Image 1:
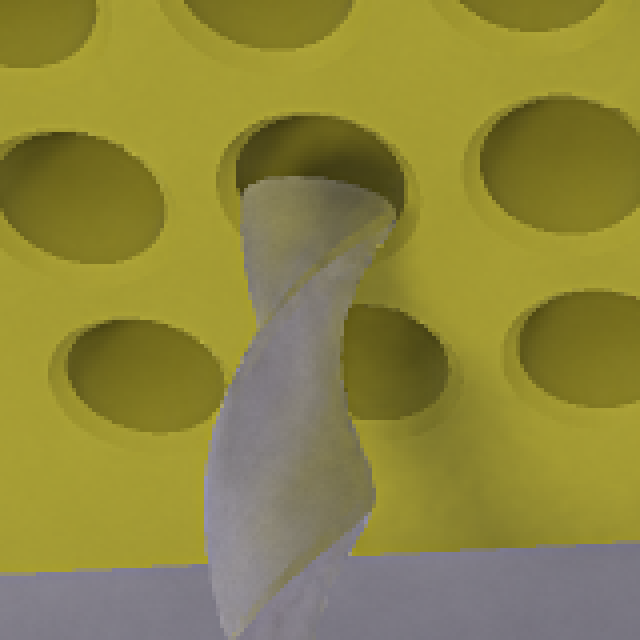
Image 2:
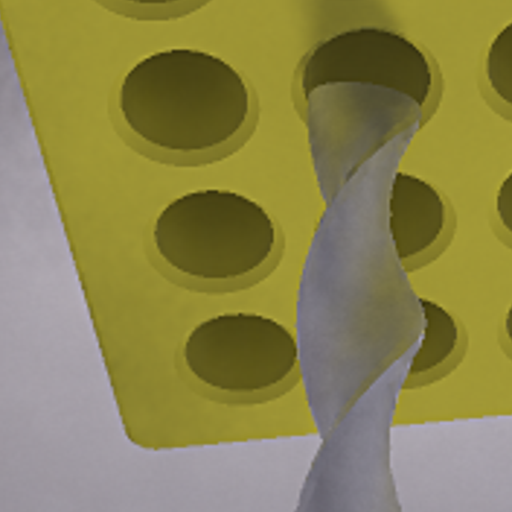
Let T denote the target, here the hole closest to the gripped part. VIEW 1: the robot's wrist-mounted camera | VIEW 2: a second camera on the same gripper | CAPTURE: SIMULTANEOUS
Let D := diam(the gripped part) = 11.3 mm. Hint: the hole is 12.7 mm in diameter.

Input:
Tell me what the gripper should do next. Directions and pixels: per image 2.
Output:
Tilt the gripped part's tail end 3° right, pivoting on its leading end. Then guide it straight in.
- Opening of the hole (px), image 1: (319, 194)
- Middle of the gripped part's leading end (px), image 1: (319, 205)
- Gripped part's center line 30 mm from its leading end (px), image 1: (289, 505)
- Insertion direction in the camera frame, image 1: [0.02, -0.77, 0.63]
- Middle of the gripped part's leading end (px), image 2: (364, 103)
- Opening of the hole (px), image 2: (367, 89)
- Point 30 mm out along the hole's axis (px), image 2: (380, 305)
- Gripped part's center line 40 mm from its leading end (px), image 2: (359, 410)
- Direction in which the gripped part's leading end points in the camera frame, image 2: [0.01, -0.69, 0.73]
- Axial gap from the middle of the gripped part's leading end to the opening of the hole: 1.7 mm
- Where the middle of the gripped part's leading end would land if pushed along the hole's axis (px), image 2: (364, 92)
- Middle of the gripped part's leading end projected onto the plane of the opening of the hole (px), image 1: (322, 189)
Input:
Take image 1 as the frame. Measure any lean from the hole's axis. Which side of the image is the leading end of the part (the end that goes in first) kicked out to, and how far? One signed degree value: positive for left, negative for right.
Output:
3°
